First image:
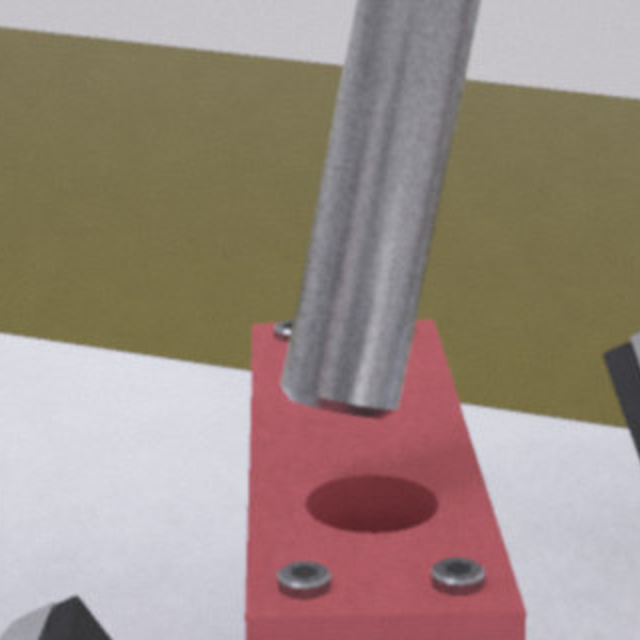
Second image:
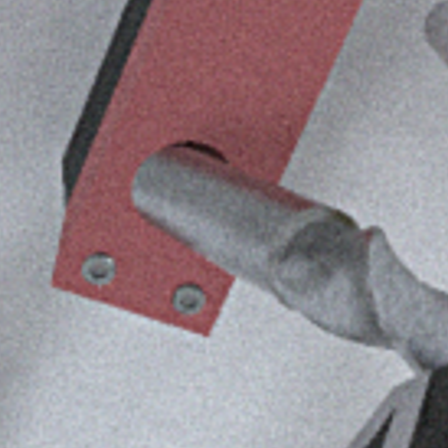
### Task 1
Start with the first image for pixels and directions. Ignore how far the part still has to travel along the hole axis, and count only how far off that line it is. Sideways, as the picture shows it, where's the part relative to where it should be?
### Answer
Too far left

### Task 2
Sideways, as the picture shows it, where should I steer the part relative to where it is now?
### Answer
Further right

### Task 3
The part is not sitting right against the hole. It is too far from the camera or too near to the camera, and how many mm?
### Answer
Too far from the camera, by 1.9 mm.

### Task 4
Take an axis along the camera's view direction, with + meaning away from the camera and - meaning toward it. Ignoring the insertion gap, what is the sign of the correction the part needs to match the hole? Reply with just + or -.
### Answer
-

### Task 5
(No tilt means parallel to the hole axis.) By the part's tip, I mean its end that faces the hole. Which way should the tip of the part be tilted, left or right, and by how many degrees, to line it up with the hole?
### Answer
Right, 12 degrees

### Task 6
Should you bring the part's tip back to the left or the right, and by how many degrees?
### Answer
The right, 12°

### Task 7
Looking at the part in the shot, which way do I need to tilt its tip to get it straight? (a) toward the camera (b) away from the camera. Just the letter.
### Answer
b
